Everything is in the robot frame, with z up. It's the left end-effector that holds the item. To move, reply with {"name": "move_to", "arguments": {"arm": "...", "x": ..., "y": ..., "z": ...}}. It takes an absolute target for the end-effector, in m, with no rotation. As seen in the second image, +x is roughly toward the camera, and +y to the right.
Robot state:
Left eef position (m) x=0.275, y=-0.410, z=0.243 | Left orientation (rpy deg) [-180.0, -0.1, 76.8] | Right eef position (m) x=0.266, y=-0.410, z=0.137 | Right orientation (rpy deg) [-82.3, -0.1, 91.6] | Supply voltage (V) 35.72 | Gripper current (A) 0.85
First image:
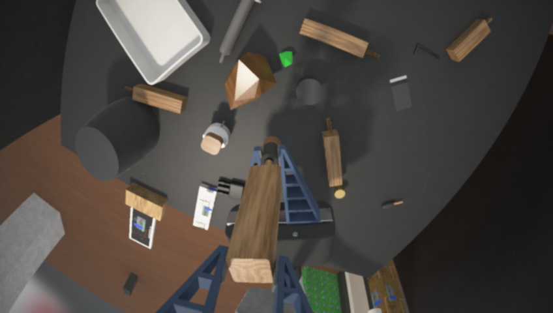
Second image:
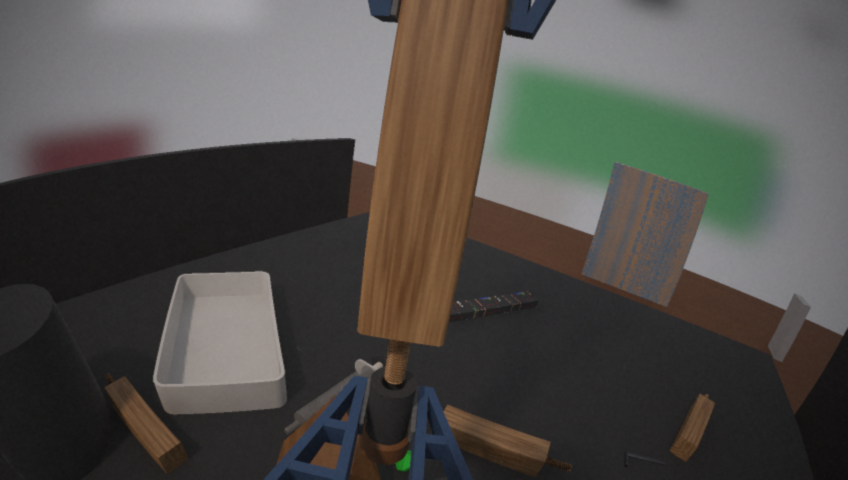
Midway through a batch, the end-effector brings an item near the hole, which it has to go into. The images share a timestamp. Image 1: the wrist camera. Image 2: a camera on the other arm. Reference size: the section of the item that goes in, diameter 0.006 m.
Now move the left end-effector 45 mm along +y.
{"name": "move_to", "arguments": {"arm": "left", "x": 0.275, "y": -0.365, "z": 0.243}}
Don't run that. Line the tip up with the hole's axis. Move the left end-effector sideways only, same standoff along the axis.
{"name": "move_to", "arguments": {"arm": "left", "x": 0.275, "y": -0.410, "z": 0.243}}
